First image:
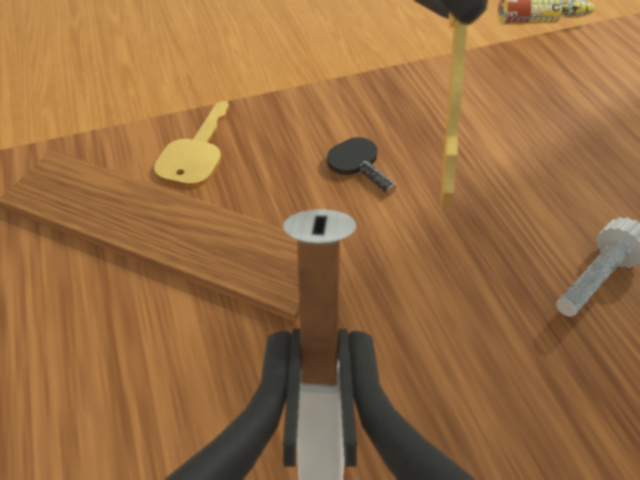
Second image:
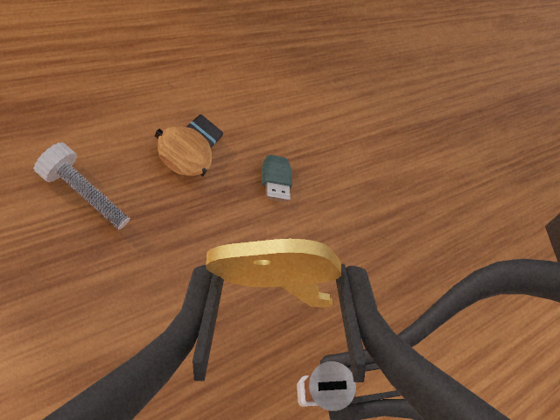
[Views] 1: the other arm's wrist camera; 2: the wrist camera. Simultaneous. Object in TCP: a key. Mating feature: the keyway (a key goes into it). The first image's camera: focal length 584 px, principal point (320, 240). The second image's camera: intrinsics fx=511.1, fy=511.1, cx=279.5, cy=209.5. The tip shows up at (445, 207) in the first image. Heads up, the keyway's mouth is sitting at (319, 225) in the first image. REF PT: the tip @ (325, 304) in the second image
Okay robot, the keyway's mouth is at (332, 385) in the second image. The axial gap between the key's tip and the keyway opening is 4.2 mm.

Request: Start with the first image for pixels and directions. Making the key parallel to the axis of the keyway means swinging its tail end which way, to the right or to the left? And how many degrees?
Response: left, 1°
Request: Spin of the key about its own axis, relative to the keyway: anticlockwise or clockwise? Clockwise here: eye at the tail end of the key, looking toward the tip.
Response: clockwise
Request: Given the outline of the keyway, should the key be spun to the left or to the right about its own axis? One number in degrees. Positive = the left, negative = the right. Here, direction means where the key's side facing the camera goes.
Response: -3
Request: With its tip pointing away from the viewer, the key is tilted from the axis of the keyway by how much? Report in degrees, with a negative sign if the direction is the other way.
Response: -19
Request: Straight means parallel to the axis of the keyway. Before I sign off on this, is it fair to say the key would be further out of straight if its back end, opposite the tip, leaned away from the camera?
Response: Yes
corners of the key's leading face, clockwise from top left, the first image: (440, 206), (450, 207), (451, 208), (441, 208)
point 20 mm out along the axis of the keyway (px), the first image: (318, 122)
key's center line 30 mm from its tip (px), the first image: (459, 37)
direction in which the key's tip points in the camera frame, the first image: [-0.04, 0.98, 0.17]
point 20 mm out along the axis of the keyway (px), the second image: (340, 382)
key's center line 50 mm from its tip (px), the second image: (269, 261)
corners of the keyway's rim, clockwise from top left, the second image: (317, 382), (346, 380), (347, 389), (318, 391)
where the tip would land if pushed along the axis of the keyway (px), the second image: (324, 306)
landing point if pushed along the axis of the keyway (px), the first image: (443, 228)
